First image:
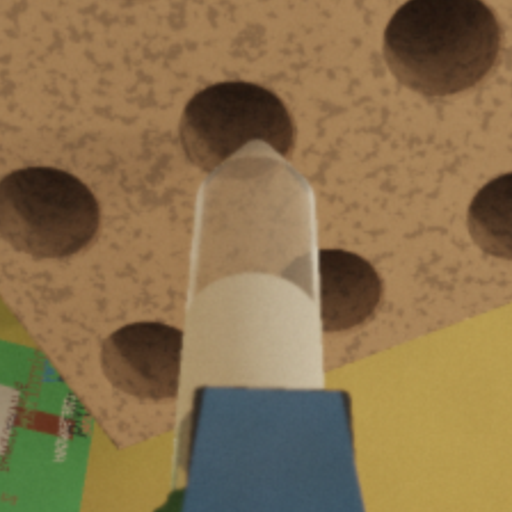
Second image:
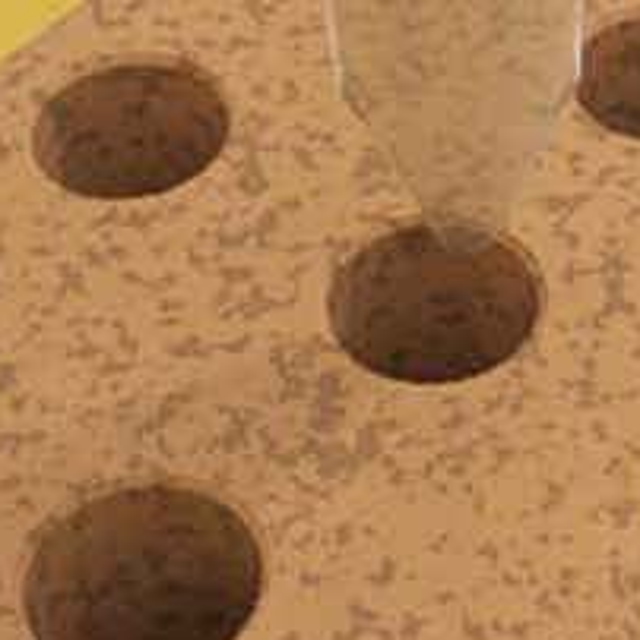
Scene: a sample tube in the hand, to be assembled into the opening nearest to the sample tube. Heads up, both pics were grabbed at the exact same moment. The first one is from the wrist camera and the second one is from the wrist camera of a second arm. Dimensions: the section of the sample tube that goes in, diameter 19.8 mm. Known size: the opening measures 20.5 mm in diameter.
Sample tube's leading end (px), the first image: [256, 152]
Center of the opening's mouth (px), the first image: [235, 134]
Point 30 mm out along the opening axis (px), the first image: [230, 227]
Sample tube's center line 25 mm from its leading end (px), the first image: [255, 231]
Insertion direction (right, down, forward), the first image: [-0.03, -0.59, 0.81]
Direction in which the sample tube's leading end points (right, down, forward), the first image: [-0.03, -0.59, 0.81]
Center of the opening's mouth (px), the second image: [432, 296]
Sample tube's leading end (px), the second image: [467, 234]
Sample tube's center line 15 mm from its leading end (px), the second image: [459, 94]
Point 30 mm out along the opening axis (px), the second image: [407, 7]
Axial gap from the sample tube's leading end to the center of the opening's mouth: 6 mm
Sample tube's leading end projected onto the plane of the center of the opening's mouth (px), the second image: [469, 283]
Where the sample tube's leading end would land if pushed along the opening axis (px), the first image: [257, 134]
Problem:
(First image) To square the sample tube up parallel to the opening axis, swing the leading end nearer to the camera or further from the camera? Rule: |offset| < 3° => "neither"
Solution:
neither
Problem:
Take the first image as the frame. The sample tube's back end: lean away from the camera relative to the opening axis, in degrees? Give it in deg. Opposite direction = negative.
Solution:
0.0
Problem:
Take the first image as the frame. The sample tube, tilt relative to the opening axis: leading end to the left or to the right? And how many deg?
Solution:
0.0°
